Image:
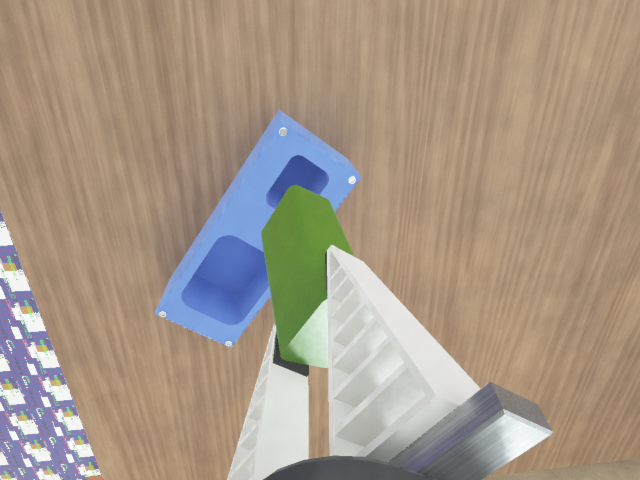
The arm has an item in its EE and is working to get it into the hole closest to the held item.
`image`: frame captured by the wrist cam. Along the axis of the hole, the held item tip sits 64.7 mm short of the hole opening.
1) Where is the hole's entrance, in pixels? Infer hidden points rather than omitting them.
[297, 188]
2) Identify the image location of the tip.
[295, 219]
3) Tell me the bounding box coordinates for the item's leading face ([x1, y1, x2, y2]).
[258, 182, 333, 251]
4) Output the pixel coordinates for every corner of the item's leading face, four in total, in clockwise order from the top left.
[291, 182], [333, 201], [298, 251], [258, 236]
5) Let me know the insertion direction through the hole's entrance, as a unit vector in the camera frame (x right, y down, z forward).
[-0.12, -0.44, 0.89]
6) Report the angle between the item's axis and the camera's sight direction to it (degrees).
36°
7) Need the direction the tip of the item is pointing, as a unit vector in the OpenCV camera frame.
[-0.22, -0.61, 0.76]
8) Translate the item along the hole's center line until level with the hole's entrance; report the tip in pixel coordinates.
[289, 184]
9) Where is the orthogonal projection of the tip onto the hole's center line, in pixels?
[304, 224]
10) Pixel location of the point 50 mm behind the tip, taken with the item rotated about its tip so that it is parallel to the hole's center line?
[302, 261]
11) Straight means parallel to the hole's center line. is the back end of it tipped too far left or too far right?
right
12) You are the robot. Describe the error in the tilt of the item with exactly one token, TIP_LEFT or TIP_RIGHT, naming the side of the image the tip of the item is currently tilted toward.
TIP_LEFT
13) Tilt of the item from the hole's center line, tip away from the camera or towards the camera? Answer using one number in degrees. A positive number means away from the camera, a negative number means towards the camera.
-13
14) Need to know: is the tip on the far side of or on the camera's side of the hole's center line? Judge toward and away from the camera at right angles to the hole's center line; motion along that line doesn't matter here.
camera's side
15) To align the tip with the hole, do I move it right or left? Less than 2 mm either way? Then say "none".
right
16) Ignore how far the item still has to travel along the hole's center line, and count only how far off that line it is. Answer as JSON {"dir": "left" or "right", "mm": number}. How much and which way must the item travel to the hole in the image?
{"dir": "right", "mm": 4.6}
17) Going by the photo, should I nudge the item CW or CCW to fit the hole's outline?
Nudge it 5° CW.
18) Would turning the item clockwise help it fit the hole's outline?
Yes.
